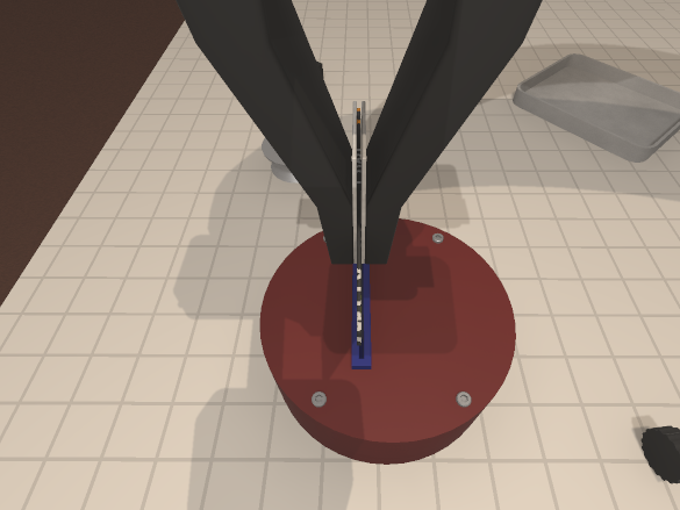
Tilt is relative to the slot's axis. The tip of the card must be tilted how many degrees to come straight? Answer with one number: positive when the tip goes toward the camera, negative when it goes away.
+29°
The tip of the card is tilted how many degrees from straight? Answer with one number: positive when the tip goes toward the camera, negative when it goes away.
-29°
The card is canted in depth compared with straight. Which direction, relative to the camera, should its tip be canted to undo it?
Toward the camera
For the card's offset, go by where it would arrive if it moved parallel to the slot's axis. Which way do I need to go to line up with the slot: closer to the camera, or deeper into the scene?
Closer to the camera.
